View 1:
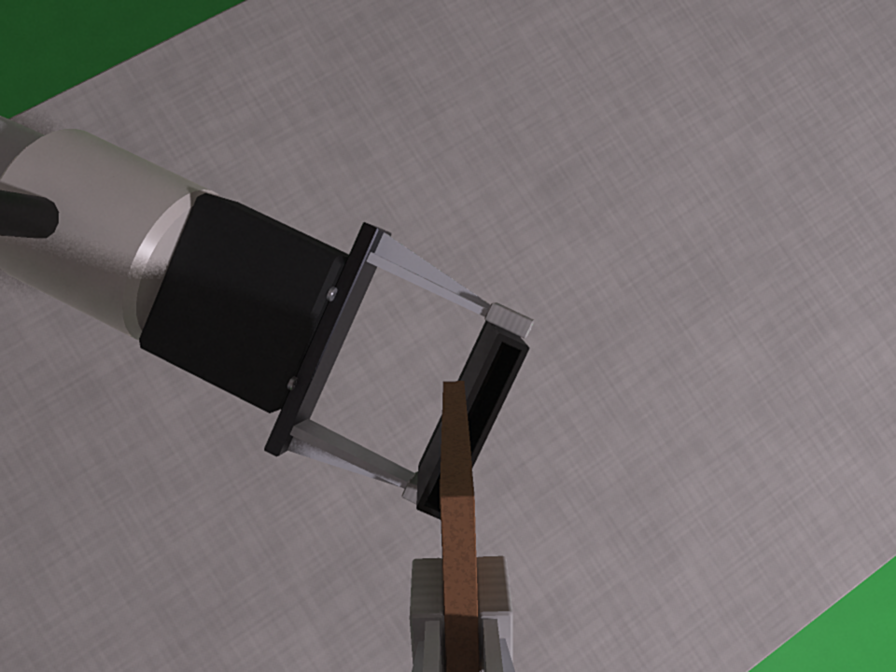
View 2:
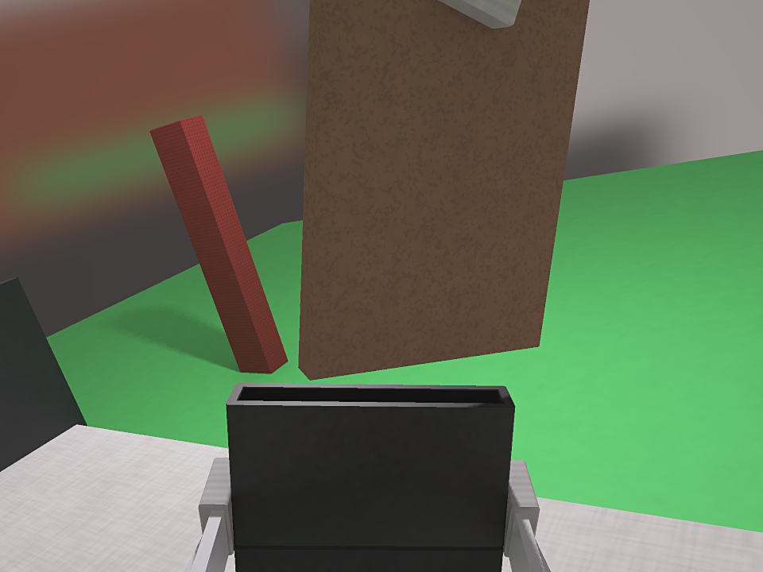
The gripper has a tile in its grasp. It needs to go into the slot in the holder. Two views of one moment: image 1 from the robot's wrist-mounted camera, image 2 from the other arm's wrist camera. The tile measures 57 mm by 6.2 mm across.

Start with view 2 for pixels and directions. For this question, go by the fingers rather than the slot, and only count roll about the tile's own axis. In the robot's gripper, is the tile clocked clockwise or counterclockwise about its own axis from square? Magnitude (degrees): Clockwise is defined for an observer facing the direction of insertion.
0°
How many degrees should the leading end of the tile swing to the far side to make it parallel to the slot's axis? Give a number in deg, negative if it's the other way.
0
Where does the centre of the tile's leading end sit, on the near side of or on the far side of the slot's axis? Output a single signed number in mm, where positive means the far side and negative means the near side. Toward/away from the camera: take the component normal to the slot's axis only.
1
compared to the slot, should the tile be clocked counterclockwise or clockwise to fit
clockwise
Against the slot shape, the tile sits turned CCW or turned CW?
CCW
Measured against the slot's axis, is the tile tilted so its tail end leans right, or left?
right
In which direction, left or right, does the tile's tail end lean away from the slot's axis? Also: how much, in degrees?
right, 3°
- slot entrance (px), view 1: [472, 429]
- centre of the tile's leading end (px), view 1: [456, 473]
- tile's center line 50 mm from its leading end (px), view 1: [459, 552]
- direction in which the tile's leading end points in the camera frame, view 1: [0.00, -0.18, 0.98]
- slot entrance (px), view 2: [371, 394]
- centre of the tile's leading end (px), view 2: [427, 357]
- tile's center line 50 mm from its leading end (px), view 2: [450, 118]
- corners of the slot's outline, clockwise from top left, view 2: [243, 387], [498, 389], [503, 402], [237, 400]
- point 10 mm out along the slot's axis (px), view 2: [371, 352]
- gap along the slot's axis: 9 mm
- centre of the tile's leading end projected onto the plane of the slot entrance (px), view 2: [426, 395]
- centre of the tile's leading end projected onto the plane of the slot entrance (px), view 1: [455, 463]
